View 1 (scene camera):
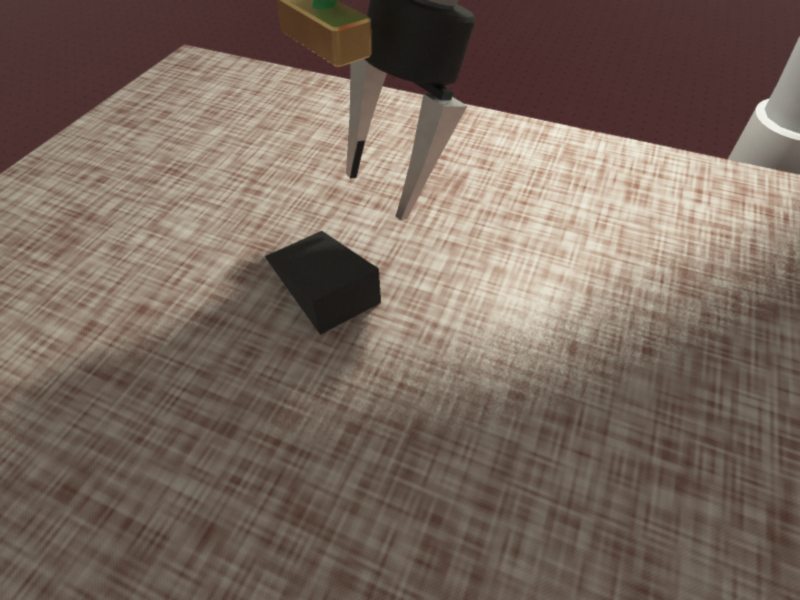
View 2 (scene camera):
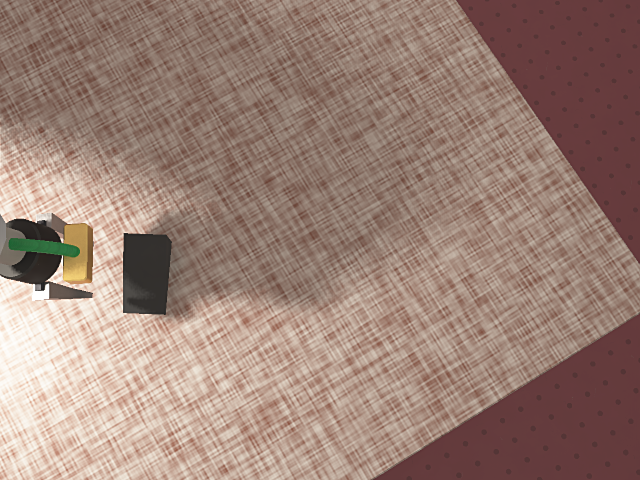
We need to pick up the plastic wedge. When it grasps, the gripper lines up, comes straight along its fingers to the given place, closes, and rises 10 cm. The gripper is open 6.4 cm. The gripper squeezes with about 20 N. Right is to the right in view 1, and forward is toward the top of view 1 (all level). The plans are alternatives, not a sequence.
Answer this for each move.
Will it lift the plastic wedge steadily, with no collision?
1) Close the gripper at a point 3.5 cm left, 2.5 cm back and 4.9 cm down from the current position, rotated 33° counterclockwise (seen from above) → No.
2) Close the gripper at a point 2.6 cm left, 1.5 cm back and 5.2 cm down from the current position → No.
